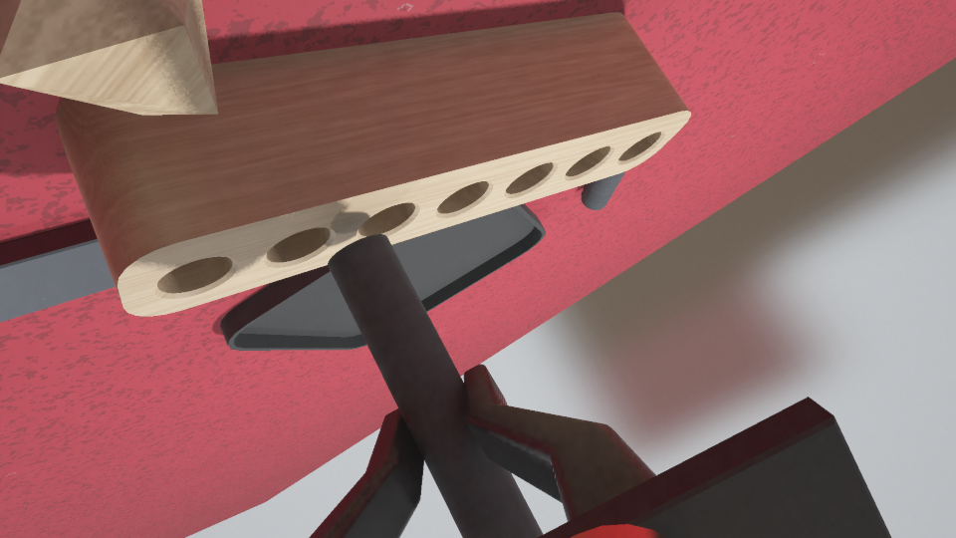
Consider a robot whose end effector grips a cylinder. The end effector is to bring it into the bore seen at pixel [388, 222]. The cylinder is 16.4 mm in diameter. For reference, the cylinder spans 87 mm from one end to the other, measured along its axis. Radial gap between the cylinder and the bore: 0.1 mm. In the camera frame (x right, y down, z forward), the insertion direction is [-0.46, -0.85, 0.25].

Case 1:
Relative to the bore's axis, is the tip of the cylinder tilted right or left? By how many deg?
Left, 0.8°
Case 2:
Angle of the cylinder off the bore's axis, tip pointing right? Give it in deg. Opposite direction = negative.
-0.8
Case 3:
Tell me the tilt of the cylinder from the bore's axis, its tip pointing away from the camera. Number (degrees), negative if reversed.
-2.2
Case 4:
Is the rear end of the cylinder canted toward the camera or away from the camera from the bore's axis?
Away
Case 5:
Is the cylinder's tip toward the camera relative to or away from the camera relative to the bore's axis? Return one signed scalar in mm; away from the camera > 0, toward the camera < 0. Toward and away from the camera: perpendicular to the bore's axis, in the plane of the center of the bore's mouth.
-7.6
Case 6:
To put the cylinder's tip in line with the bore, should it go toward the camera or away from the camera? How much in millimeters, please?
Away, 7.6 mm
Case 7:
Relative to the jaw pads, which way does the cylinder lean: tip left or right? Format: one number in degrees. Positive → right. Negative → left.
-0.5
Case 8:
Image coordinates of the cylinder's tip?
(358, 251)
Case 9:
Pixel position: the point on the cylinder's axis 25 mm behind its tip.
(403, 339)
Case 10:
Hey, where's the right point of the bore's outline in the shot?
(416, 209)
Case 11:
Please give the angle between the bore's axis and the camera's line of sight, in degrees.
68.4°
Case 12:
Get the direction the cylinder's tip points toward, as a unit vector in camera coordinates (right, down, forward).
[-0.47, -0.86, 0.21]
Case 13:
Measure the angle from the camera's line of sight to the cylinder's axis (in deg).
71.8°
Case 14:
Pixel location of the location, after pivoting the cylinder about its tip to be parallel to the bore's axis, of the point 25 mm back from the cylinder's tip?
(401, 339)
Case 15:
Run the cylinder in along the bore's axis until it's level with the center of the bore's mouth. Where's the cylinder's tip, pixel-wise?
(347, 230)
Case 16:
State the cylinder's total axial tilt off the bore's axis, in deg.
2.4°
